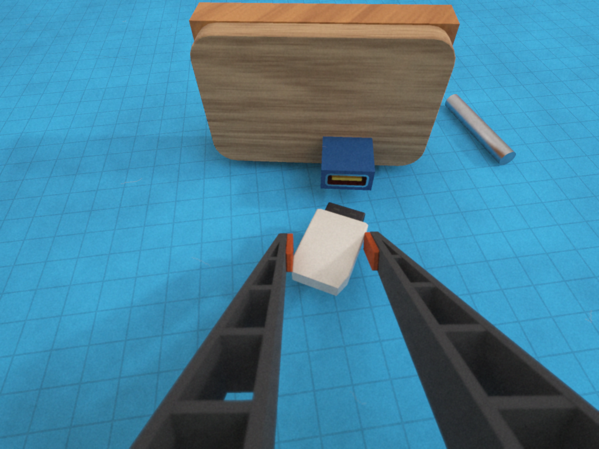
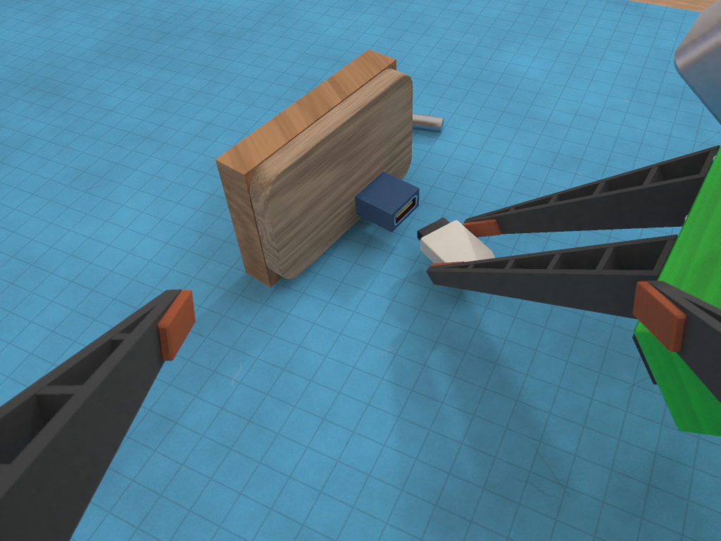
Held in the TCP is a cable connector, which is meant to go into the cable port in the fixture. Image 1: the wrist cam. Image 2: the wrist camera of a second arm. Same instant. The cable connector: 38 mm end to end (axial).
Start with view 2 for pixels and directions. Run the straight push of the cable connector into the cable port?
Not yet. Swing the cable connector's rear end 14° toward the top of the picture and 13° to the far side, pivoting on its leading end. Shift the cable connector 0.0023 m toward the top of the picture and 0.0025 m to the near side. Then slide it straight in.
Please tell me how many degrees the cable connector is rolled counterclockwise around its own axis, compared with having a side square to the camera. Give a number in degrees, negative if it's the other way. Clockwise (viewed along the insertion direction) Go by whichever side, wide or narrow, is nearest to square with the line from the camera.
-33
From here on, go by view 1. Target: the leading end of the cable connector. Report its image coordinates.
(346, 210)
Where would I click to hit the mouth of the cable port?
(346, 180)
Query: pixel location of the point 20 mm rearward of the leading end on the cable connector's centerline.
(330, 246)
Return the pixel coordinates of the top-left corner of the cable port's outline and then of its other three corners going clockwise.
(327, 175), (367, 176), (365, 185), (327, 184)
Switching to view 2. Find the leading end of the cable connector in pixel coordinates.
(430, 227)
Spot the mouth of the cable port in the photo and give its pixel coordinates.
(405, 210)
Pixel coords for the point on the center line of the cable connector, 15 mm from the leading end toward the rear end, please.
(449, 245)
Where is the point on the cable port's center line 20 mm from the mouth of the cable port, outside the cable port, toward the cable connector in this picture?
(439, 226)
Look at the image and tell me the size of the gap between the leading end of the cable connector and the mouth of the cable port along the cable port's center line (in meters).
0.0148
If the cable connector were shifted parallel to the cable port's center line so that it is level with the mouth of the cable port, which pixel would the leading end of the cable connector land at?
(405, 215)
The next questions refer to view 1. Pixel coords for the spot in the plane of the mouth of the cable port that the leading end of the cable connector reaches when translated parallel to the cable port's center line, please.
(346, 185)
